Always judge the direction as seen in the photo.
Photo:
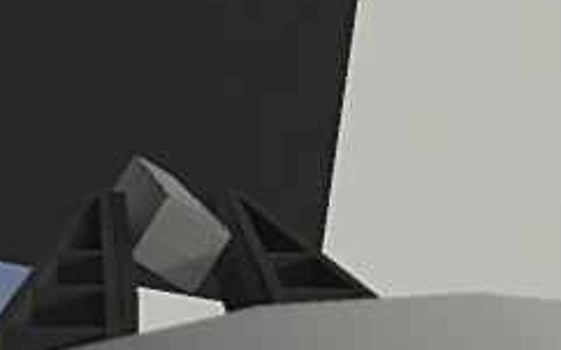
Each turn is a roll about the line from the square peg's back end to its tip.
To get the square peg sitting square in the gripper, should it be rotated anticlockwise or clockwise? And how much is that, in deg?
Anticlockwise, 31°
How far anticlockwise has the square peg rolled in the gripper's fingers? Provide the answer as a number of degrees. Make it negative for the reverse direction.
-31
